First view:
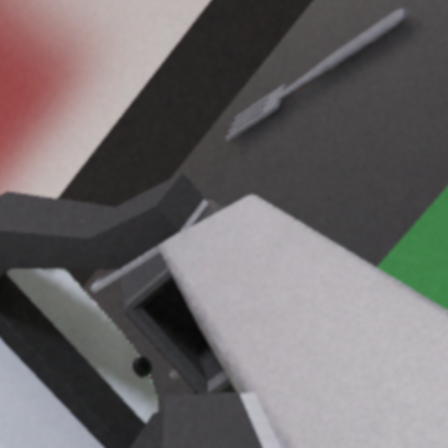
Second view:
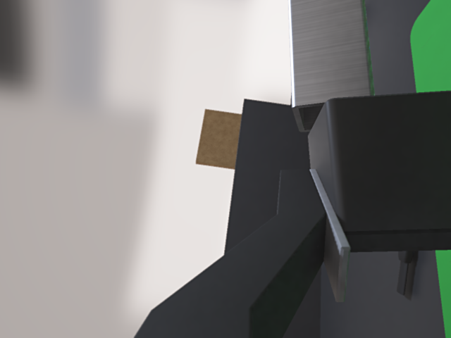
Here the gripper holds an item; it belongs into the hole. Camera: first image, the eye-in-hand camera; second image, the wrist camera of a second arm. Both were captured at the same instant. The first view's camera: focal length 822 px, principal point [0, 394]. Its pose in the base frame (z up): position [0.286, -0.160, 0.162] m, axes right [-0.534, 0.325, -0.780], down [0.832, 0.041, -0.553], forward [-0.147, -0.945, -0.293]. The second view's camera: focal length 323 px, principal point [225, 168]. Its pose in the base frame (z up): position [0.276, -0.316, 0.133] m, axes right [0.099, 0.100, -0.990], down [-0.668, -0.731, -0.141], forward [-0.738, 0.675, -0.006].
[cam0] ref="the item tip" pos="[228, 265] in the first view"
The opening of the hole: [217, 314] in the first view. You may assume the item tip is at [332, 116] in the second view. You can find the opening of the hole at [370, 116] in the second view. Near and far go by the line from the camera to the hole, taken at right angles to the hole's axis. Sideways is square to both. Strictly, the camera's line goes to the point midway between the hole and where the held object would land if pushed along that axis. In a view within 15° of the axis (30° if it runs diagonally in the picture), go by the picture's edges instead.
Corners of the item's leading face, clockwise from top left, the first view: [157, 245], [255, 191], [299, 284], [203, 333]
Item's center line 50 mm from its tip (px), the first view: [343, 390]
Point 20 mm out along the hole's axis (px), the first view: [238, 357]
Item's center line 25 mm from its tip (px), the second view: [325, 14]
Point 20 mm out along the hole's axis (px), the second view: [358, 22]
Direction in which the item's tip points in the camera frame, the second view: [-0.02, 0.97, -0.24]
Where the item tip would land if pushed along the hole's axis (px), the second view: [333, 128]
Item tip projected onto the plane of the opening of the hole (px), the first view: [226, 261]

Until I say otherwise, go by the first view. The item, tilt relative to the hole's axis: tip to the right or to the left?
Left

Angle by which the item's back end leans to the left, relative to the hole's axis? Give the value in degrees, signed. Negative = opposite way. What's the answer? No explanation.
-3

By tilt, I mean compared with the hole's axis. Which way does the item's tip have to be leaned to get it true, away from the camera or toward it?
Away

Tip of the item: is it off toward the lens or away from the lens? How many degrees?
Toward the lens, 2°

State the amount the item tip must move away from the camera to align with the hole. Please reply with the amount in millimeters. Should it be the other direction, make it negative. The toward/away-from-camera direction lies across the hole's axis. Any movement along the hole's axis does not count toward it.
6.5

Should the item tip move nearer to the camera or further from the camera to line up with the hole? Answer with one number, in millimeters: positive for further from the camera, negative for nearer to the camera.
6.5

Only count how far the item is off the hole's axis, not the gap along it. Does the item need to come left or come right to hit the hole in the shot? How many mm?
Left, 4.6 mm

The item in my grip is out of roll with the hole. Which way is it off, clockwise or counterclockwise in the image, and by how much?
Clockwise, by 13°.
